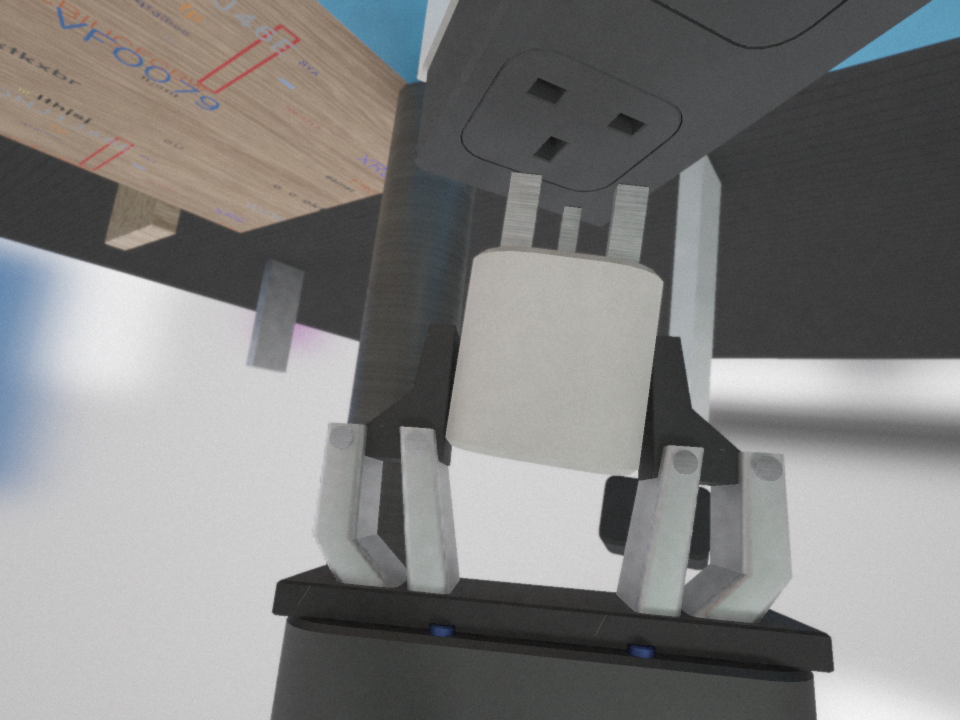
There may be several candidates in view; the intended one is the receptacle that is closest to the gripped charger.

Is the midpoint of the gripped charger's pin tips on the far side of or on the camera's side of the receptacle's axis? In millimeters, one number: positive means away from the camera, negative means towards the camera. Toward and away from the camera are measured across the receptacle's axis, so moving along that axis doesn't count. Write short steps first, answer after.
Tip at (574, 199), receptacle at (565, 133)
Gap along the axis ≈ 21.2 mm
Pushed straight in, it lands at (578, 119)
Its miss has a component of 13.8 px towards the camera
Scale that way ≈ 2.79 px/mm
Offset = 13.8 / 2.79 = 4.9 mm
Answer: -4.9

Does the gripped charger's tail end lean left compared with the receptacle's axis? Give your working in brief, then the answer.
Tip at (574, 199)
50 mm back along its center line: (543, 416)
If it were straight, that would be at (563, 416)
The difference has a component of 21.0 px left
At about 4.72 px/mm, that's 21.0 / 4.72 = 4.4 mm
Its tail end leans asin(4.4 / 50) = 5° that way, so its tip points right
Answer: yes

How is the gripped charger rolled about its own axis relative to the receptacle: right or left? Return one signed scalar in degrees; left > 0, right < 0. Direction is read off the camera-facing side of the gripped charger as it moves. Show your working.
Across its tip, its midline runs from (513, 192) to (637, 206)
Matched to the receptacle, that would run from (519, 180) to (624, 216)
So it's rolled about 27° left
Answer: 27

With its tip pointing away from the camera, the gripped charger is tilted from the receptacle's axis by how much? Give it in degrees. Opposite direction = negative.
-9
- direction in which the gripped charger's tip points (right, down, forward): [0.15, -0.99, 0.07]
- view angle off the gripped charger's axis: 68°
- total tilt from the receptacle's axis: 10°
